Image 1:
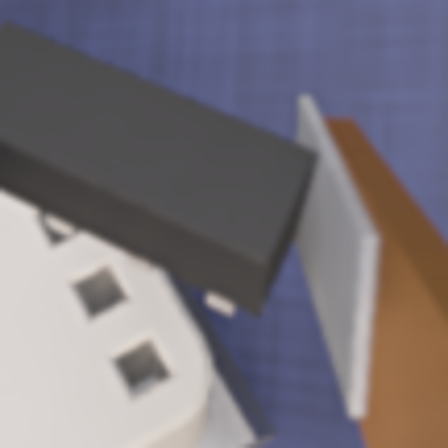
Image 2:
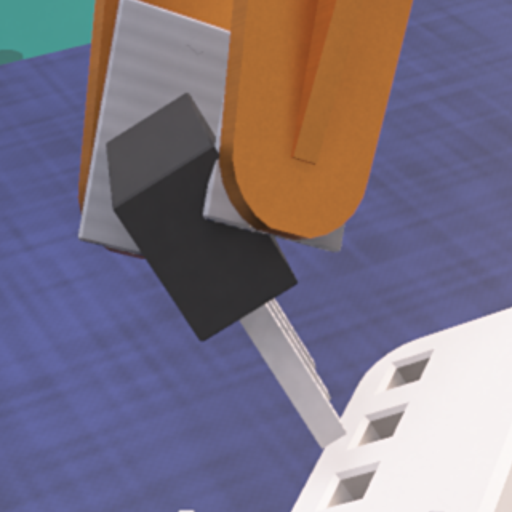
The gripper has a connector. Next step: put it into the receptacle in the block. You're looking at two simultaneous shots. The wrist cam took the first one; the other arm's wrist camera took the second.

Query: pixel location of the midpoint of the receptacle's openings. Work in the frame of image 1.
(100, 289)

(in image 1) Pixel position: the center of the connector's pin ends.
(143, 257)

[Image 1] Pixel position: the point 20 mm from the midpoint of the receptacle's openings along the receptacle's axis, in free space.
(88, 235)

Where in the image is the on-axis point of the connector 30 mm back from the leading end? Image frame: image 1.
(131, 169)

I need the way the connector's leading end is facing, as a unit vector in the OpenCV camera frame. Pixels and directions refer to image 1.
[0.07, 0.52, 0.85]

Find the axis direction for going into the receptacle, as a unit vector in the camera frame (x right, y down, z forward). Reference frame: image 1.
[0.06, 0.55, 0.83]

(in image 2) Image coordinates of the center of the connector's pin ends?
(316, 401)

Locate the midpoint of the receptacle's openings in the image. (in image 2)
(378, 425)

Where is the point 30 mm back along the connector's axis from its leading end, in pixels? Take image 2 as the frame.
(195, 210)

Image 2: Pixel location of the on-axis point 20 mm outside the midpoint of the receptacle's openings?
(296, 304)

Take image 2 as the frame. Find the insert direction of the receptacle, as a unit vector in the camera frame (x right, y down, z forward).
[0.53, 0.75, 0.39]

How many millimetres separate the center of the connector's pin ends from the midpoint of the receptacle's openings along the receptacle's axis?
5.7 mm

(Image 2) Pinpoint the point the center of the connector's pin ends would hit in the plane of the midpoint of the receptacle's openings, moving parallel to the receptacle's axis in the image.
(339, 433)

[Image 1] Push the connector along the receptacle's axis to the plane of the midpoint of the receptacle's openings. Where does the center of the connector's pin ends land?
(145, 272)

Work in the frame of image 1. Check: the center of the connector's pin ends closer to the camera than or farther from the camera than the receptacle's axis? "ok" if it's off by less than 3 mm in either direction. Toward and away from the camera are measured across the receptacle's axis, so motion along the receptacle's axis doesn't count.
ok

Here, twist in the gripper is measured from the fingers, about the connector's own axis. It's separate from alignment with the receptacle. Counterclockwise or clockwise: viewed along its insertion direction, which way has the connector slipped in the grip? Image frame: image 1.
It has slipped clockwise in the grip.

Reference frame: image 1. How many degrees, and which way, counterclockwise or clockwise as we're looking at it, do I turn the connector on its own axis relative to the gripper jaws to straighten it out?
27 degrees counterclockwise

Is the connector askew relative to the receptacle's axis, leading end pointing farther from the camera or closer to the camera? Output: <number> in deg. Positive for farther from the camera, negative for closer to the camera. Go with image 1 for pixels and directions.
2

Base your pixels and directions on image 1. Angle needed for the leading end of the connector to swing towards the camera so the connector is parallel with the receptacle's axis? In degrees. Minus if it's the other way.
2

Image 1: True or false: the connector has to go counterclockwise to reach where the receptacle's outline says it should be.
False.

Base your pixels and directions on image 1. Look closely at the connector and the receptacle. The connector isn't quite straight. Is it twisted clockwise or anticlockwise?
anticlockwise

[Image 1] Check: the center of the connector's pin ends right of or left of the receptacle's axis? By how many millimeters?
right, 6.6 mm

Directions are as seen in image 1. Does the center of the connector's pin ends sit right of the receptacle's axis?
yes
